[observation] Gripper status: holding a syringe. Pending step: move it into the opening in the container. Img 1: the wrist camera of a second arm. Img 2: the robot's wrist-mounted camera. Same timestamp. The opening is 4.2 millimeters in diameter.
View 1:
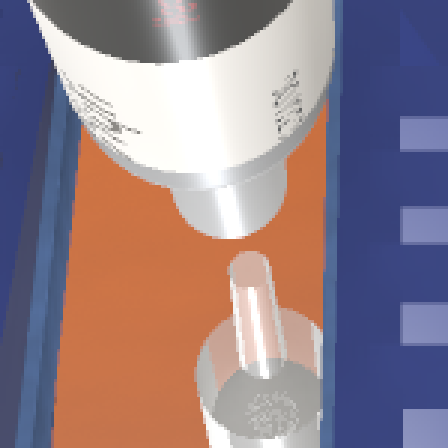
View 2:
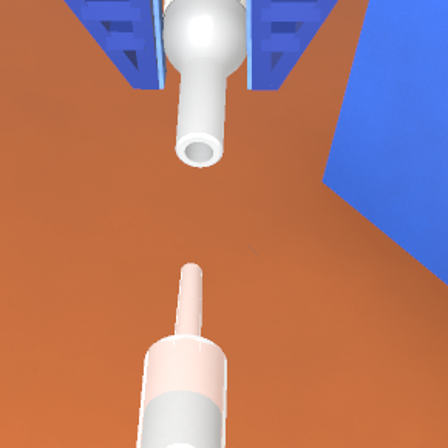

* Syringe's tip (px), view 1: (249, 269)
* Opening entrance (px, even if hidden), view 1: (229, 183)
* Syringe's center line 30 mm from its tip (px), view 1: (274, 431)
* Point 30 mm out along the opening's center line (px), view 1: (256, 297)
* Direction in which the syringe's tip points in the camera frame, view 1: [-0.02, -0.63, -0.78]
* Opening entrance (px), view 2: (199, 152)
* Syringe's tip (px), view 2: (191, 271)
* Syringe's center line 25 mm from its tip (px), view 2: (183, 406)
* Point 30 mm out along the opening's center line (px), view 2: (188, 321)
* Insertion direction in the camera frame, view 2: [0.02, -0.87, 0.49]
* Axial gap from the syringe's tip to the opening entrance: 21.7 mm
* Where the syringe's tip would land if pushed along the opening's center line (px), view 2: (198, 152)
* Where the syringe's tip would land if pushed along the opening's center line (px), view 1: (229, 183)
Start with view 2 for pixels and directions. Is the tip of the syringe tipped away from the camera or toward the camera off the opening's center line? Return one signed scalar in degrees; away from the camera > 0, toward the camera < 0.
+11
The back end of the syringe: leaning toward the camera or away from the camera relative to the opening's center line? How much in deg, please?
Toward, 11°
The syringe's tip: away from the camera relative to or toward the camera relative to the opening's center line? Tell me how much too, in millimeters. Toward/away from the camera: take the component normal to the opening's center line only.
0.0 mm
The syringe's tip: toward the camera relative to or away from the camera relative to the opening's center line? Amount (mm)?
0.0 mm
